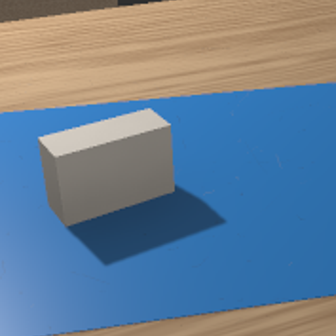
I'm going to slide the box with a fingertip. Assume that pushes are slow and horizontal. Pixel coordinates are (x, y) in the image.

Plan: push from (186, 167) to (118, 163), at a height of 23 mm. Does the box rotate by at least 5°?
Yes
